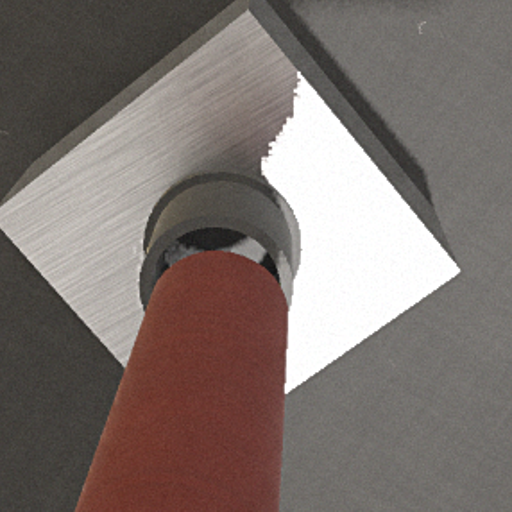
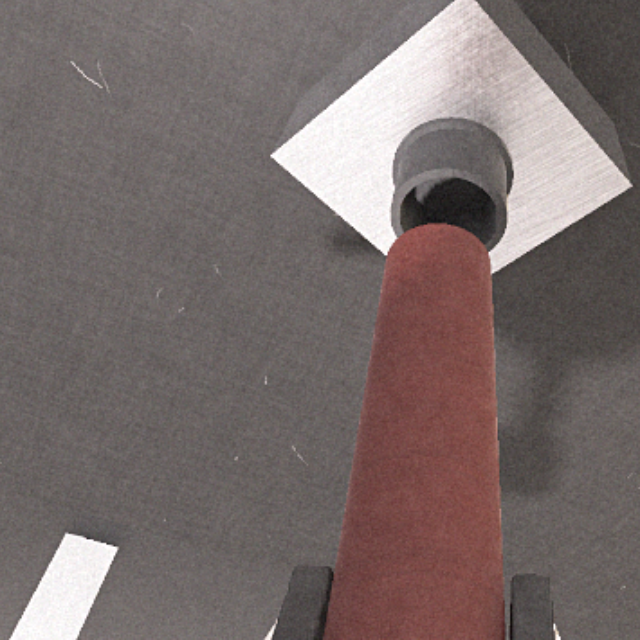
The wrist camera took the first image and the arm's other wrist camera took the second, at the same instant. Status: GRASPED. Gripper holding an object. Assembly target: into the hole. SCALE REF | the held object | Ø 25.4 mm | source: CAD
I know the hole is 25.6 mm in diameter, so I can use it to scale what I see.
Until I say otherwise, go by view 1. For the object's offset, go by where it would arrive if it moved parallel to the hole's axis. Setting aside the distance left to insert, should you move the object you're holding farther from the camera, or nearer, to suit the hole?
Farther
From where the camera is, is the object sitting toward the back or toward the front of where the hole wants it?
front
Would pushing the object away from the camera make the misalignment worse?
No
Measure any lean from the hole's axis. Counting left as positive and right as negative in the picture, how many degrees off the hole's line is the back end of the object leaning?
2°
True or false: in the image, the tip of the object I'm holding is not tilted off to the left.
True
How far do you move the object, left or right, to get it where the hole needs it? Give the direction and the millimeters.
1 mm left
